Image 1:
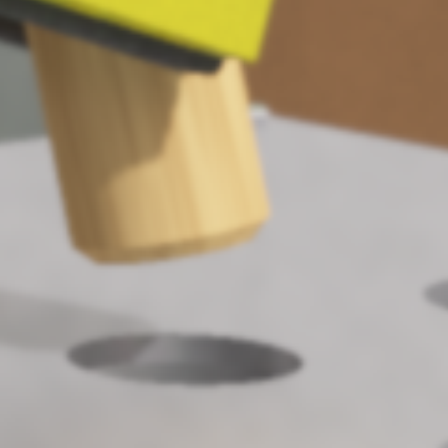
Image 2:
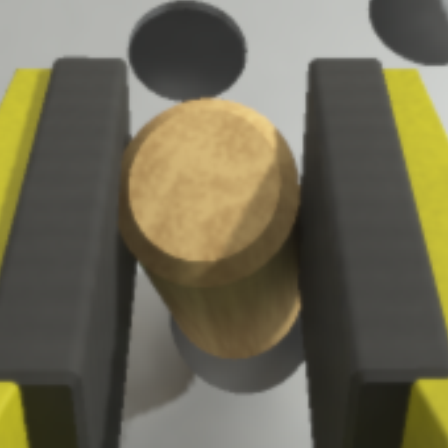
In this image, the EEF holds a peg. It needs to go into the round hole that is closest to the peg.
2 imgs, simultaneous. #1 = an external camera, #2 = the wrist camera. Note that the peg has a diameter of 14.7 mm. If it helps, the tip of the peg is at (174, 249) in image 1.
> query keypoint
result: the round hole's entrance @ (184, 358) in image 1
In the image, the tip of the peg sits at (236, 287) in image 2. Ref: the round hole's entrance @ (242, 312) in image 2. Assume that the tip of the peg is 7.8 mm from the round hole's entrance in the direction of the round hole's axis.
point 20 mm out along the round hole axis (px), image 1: (180, 88)
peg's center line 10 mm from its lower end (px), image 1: (146, 115)
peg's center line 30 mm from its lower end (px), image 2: (212, 208)
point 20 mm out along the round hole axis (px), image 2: (262, 247)
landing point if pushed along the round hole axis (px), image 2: (230, 310)
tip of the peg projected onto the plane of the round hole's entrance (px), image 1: (175, 354)
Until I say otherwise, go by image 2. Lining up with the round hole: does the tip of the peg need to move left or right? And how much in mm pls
right, 1.5 mm
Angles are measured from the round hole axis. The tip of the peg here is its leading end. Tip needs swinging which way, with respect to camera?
Toward the camera.
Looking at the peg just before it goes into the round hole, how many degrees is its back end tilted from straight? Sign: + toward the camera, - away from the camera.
+10°
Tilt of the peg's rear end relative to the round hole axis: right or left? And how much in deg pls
left, 7 degrees
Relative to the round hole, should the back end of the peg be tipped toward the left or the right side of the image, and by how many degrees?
Toward the right side, 7 degrees
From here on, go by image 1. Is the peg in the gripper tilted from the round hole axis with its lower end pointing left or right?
right
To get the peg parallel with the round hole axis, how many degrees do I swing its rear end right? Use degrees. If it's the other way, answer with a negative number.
+11
